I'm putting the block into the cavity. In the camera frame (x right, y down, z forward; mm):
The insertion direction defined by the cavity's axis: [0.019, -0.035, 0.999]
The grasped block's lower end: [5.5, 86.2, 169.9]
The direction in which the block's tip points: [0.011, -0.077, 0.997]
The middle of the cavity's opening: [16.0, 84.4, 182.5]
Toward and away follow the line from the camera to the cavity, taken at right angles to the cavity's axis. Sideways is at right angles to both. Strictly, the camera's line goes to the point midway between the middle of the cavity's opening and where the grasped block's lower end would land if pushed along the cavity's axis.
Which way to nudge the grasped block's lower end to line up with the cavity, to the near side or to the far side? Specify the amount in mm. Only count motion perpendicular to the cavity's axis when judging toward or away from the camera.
near side, 0.6 mm
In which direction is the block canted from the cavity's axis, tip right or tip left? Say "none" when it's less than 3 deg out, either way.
none
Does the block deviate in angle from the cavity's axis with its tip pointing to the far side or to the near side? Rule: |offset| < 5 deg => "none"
none
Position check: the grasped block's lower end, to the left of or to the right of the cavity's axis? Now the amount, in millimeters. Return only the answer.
left, 10.3 mm
